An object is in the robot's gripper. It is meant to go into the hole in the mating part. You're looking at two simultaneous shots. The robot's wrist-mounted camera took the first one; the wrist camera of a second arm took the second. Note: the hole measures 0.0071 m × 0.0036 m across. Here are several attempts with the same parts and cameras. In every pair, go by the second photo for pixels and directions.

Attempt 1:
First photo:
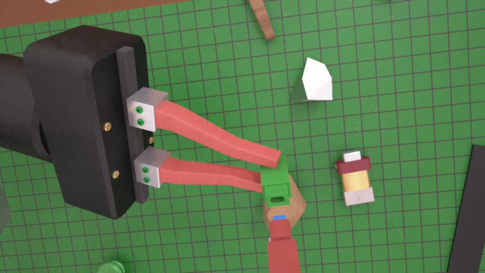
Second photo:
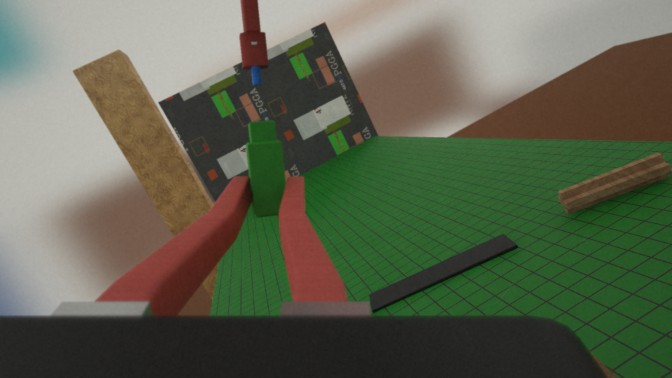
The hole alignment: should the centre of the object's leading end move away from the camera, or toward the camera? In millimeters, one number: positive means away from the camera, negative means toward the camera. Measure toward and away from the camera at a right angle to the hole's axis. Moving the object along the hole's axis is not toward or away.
0
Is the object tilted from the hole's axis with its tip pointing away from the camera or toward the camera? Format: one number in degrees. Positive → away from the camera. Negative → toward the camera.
0
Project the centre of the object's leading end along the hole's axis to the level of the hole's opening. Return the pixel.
(260, 121)
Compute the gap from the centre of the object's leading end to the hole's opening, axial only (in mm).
12

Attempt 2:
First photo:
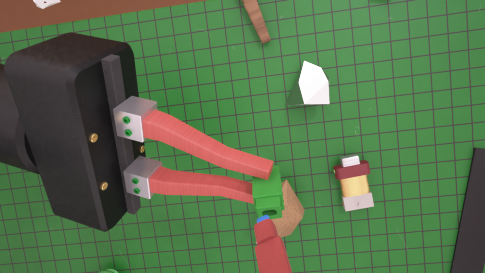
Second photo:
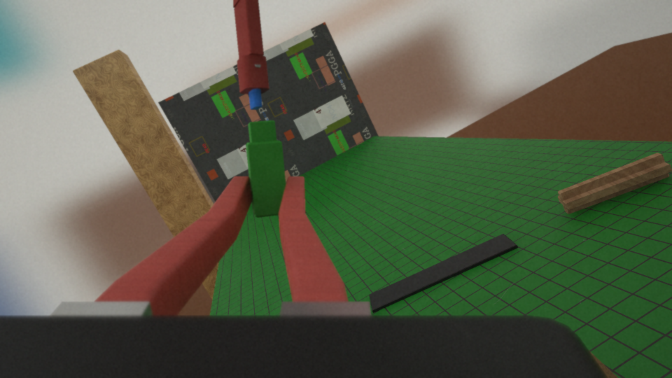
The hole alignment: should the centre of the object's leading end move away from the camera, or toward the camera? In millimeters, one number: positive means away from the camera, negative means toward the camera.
3
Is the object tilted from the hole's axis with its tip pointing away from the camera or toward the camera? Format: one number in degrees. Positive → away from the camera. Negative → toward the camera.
-8
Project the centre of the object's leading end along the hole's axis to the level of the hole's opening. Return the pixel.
(257, 121)
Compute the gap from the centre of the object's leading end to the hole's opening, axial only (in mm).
4

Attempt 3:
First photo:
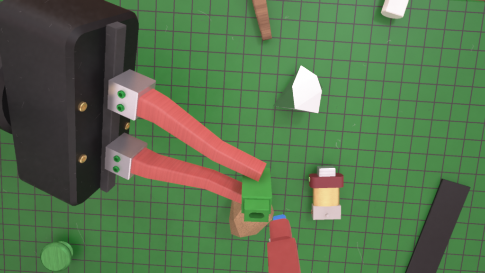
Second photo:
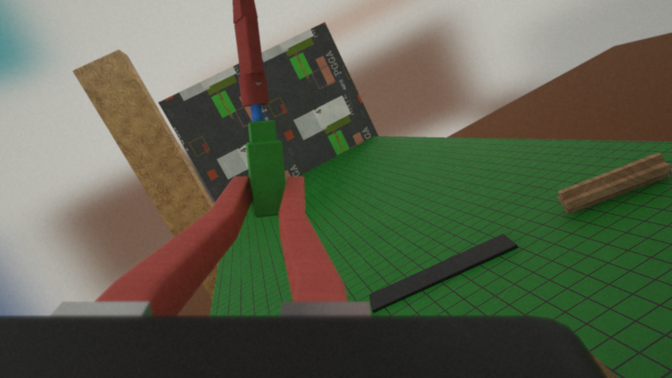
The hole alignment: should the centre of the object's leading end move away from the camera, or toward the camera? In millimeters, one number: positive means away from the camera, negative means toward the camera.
-11
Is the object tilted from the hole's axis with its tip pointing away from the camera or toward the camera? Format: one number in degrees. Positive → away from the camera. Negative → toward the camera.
0
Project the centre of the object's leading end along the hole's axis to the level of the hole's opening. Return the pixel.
(257, 122)
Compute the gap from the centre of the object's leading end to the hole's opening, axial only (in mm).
1

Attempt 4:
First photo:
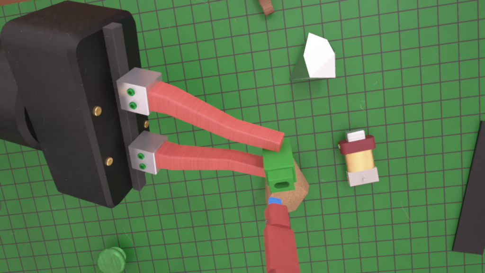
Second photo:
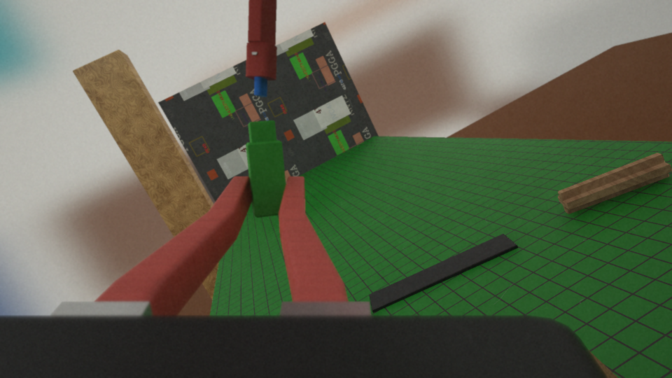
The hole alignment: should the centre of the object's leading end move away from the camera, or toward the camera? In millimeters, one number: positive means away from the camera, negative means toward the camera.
4
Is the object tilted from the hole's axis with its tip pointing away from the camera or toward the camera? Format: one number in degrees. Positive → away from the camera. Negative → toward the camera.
-1
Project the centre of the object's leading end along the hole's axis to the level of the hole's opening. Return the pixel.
(263, 121)
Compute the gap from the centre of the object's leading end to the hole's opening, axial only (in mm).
8

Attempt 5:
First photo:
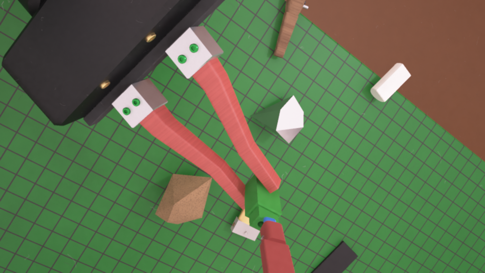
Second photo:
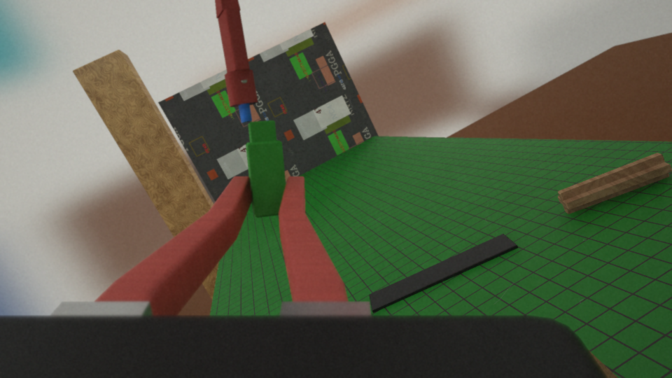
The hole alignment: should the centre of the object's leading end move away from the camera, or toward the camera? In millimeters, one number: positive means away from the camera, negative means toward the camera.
1
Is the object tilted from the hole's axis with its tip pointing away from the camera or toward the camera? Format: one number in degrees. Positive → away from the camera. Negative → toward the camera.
-1
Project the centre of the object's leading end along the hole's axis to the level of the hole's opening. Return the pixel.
(246, 122)
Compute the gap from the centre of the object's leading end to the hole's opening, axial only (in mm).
0

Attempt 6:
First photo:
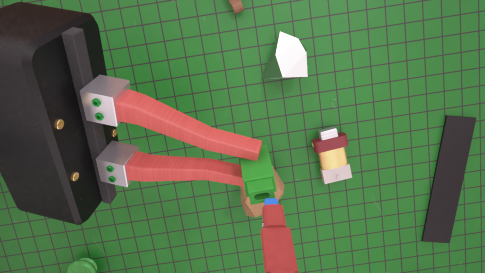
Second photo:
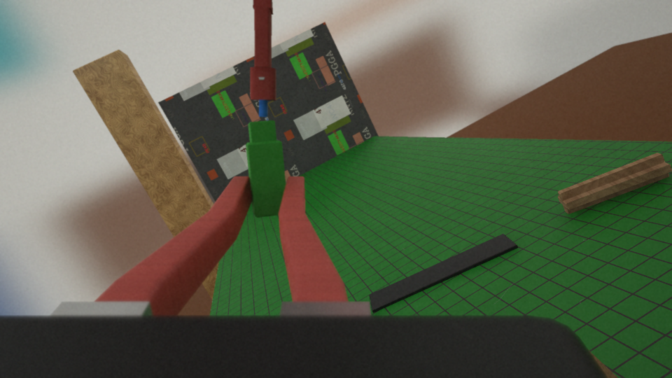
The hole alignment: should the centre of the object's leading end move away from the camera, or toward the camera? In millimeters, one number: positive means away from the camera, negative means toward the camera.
-4
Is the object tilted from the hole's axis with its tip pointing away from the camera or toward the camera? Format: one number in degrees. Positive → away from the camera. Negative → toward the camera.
2
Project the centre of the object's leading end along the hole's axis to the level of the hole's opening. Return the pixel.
(263, 121)
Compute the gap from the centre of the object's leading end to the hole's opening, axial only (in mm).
2
